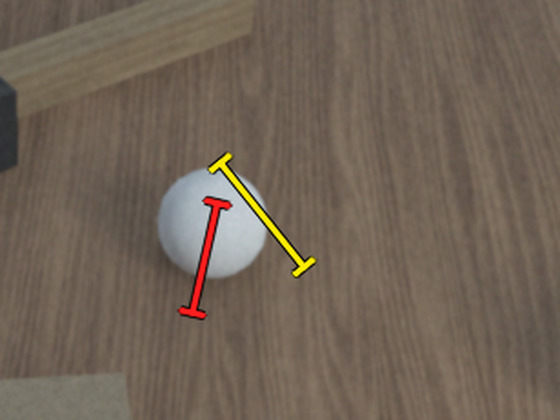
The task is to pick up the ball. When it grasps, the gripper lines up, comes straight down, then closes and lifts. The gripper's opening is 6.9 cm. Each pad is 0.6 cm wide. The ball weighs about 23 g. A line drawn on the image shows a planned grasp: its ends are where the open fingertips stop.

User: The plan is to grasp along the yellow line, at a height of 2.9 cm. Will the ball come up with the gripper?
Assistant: No
